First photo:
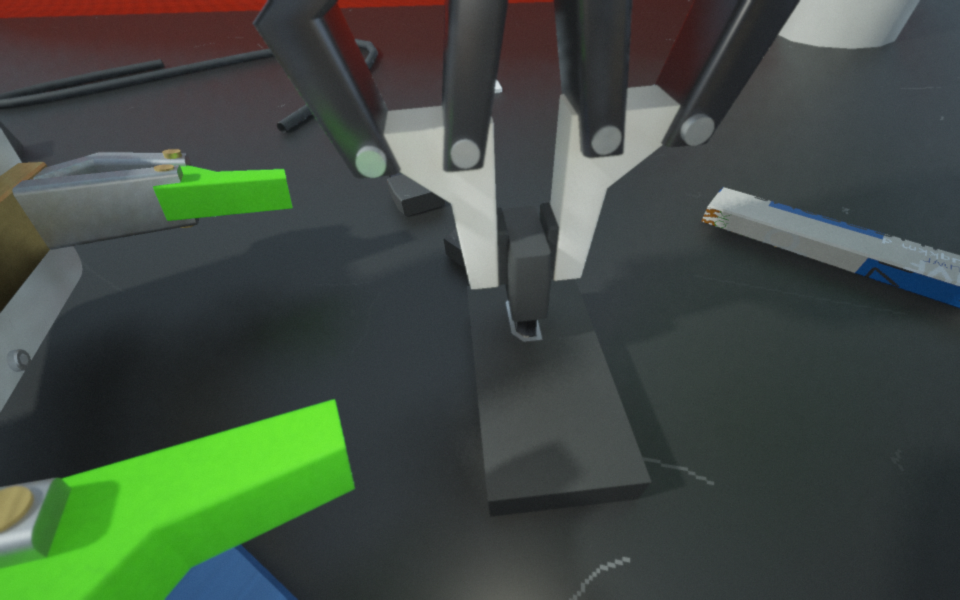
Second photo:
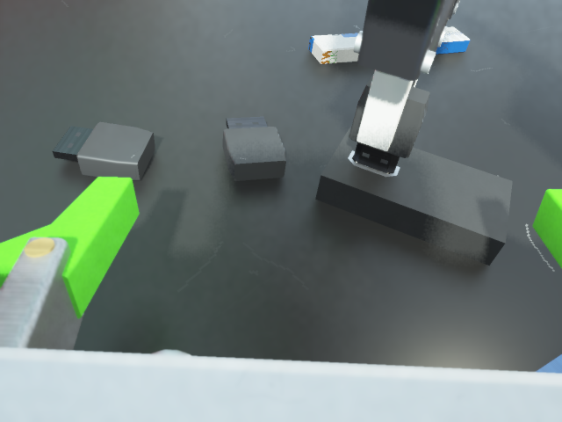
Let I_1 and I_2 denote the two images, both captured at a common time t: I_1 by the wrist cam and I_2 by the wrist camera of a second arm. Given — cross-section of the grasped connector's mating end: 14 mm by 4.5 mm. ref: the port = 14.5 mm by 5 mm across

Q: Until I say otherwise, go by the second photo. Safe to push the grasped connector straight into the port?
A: Yes. It's lined up and straight, so guide it straight in.
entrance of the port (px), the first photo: [522, 315]
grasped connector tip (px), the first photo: [522, 315]
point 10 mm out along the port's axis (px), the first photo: [523, 289]
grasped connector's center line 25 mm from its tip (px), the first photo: [524, 240]
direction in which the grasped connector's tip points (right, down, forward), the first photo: [0.06, 0.68, 0.73]
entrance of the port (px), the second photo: [372, 165]
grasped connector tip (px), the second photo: [373, 164]
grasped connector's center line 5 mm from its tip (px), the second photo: [377, 152]
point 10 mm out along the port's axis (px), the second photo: [381, 140]
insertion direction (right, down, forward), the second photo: [-0.11, 0.69, 0.72]
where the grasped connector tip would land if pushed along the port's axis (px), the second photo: [373, 165]
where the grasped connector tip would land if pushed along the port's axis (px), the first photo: [522, 316]
